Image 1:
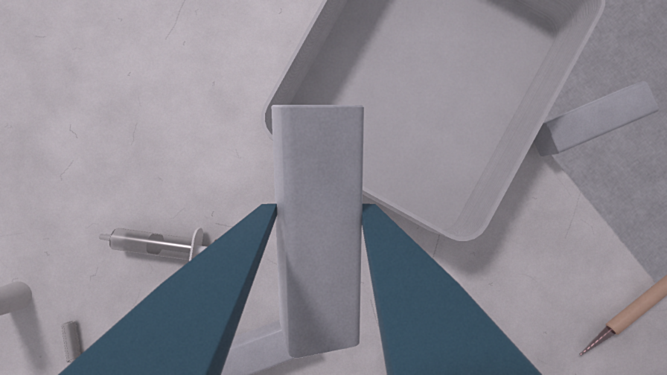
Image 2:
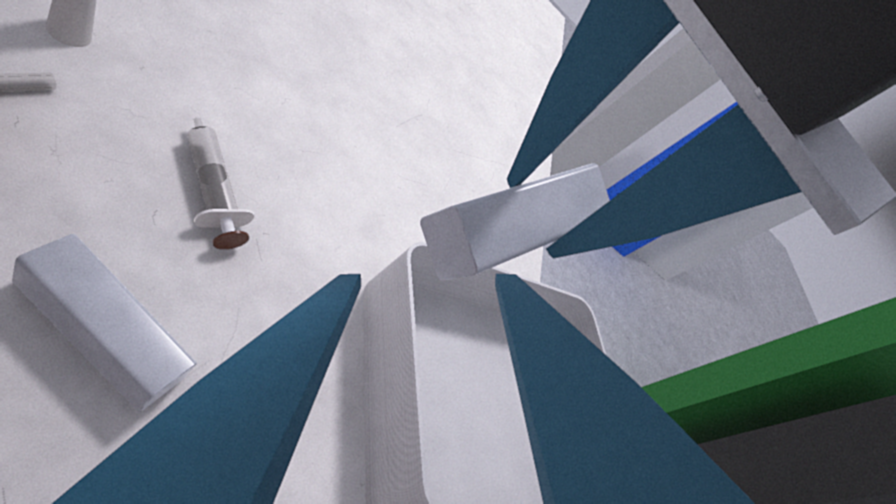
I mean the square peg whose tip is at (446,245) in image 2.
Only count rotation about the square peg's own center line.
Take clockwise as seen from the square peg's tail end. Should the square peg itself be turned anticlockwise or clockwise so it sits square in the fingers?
Clockwise

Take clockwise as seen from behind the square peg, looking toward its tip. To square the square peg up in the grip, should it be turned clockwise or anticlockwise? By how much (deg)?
Clockwise, 17.1°

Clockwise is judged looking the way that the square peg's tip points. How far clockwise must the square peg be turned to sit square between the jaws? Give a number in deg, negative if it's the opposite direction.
+17.1

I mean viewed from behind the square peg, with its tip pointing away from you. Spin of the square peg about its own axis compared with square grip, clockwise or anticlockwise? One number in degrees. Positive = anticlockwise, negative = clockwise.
+17.1
